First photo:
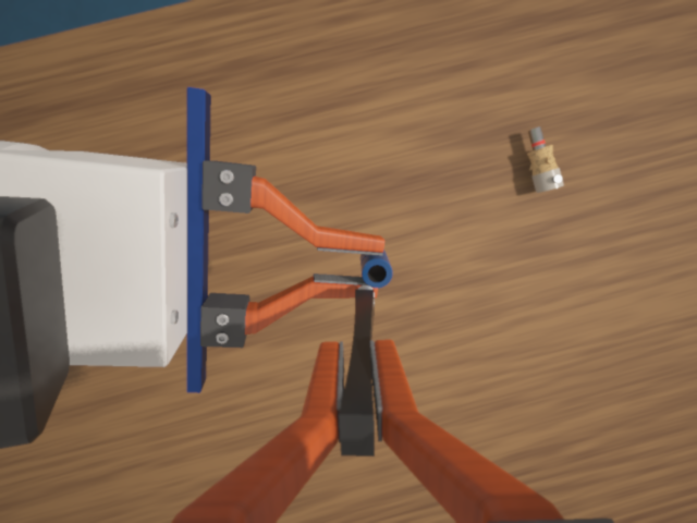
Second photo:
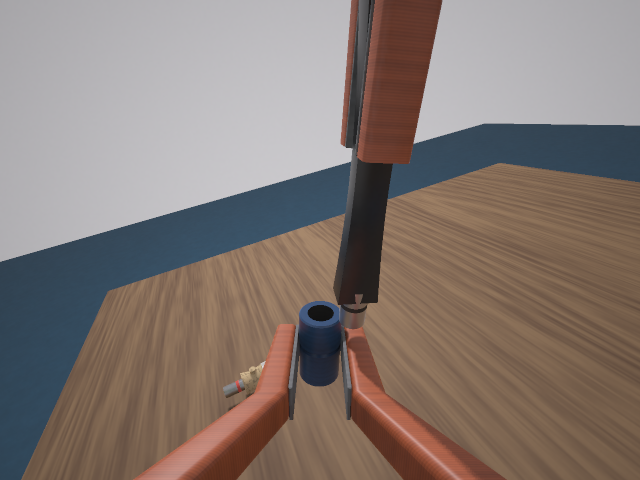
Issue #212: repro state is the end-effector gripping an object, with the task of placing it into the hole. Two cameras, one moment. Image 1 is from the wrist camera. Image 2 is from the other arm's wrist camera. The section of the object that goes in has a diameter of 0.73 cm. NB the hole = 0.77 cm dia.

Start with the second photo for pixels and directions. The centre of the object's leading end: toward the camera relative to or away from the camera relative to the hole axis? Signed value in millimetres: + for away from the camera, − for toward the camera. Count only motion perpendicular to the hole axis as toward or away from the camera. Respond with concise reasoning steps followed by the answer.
The second photo: tip at (351, 320), hole at (320, 312)
The first photo: tip at (365, 293), hole at (377, 273)
Let g be the gap along the axis, d the offset away from the second photo's camera, and s the offset to the right in the second photo
s ≈ 8.9 mm
In the second photo it looks -1.8 mm out along the axis: 0.79 g + 0.61 d - 0.03 s = -1.8
In the first photo it looks -6.4 mm across the axis (right is positive): 0.91 d - 0.42 s = -6.4
Solving: g = 0.3 mm, d = -2.9 mm
Answer: -2.9
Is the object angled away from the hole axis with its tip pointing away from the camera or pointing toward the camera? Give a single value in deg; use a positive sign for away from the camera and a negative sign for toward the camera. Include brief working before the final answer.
If it were straight, the object would be seen about 52° from end-on
It's seen about 48° from end-on
Its back end leans 52 - 48 = 4° toward the camera, so its tip points away from the camera
Answer: +4
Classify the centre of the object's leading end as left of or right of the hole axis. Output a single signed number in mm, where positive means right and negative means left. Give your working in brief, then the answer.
Tip at (351, 320), hole at (320, 312)
Gap along the axis ≈ 0.4 mm
Pushed straight in, it lands at (351, 321)
Its miss has a component of 31.2 px right
Scale that way ≈ 3.52 px/mm
Offset = 31.2 / 3.52 = 8.9 mm
Answer: +8.9
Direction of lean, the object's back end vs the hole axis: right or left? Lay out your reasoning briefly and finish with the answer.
Tip at (351, 320)
30 mm back along its center line: (363, 224)
If it were straight, that would be at (359, 220)
The difference has a component of 4.2 px right
At about 4.21 px/mm, that's 4.2 / 4.21 = 1.0 mm
Its back end leans asin(1.0 / 30) = 2° that way, so its tip points left
Answer: right
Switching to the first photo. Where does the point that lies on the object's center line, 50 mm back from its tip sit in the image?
(361, 362)
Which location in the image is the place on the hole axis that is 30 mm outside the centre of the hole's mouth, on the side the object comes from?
(384, 303)
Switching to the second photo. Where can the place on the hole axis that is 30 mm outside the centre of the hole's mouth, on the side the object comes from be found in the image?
(323, 216)
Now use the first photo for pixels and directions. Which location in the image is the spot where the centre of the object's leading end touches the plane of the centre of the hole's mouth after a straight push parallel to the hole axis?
(365, 292)
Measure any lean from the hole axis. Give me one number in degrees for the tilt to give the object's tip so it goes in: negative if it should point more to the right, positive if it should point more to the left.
+4°
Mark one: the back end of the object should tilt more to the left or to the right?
right
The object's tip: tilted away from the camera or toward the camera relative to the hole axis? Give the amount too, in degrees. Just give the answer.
toward, 1 degree
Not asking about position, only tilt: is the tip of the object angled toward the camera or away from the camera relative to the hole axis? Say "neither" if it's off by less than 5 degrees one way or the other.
neither
